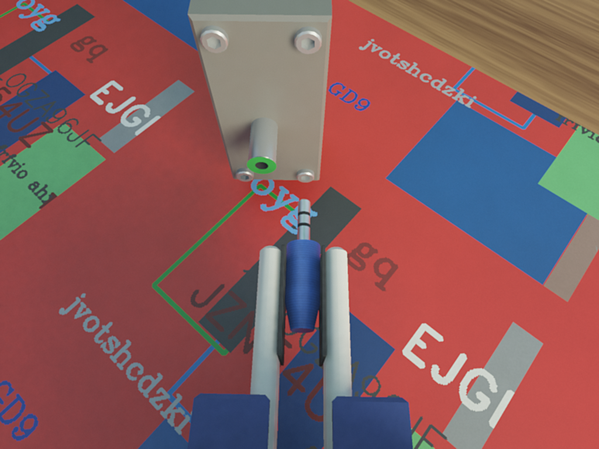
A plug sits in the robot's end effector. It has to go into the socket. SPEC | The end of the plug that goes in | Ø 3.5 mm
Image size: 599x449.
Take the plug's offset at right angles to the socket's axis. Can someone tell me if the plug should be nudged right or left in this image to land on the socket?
It should be nudged left.
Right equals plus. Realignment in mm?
-13 mm
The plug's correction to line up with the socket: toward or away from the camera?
Away
